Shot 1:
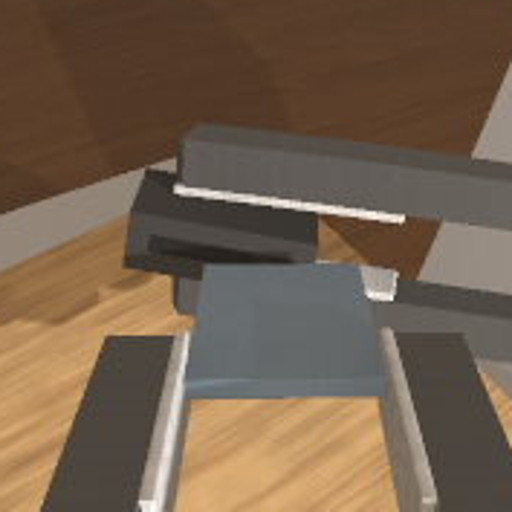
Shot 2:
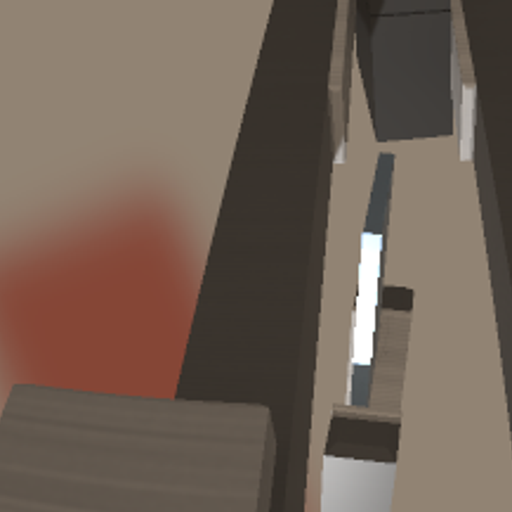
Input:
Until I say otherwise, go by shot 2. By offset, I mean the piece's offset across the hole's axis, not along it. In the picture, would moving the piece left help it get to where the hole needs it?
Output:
No
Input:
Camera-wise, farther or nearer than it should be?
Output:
Nearer
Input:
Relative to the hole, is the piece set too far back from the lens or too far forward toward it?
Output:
Too far forward toward the lens, 11.3 mm.
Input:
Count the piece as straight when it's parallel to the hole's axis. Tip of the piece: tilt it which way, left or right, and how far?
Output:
6° to the left
